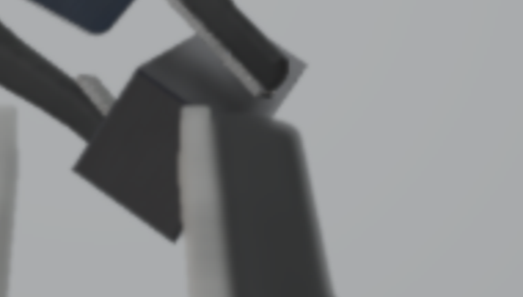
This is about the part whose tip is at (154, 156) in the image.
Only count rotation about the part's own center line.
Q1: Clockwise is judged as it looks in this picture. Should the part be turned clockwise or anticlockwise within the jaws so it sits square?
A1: Clockwise
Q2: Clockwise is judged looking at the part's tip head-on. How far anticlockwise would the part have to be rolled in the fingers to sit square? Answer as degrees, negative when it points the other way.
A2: -7.3
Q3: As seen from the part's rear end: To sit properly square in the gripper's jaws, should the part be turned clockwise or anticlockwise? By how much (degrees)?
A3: Anticlockwise, 7.3°
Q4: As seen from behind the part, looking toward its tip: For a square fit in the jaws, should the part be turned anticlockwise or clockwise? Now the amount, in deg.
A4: Anticlockwise, 7.3°
